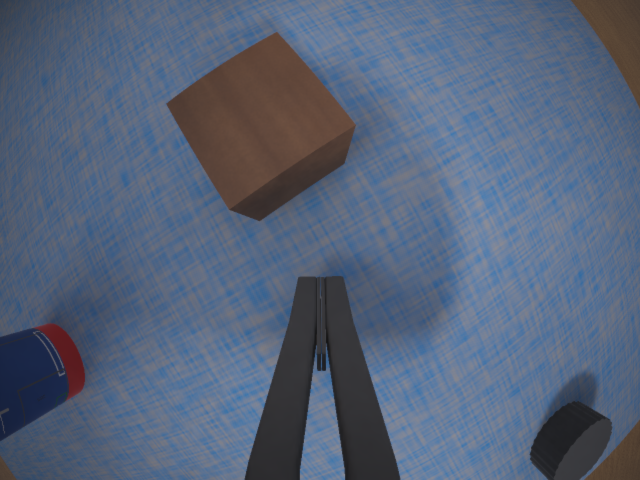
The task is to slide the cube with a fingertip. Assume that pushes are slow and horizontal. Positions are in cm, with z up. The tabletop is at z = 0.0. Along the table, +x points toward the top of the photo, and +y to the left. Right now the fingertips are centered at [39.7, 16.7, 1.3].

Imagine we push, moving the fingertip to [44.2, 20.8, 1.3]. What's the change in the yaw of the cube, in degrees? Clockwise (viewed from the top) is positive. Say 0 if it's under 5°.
45
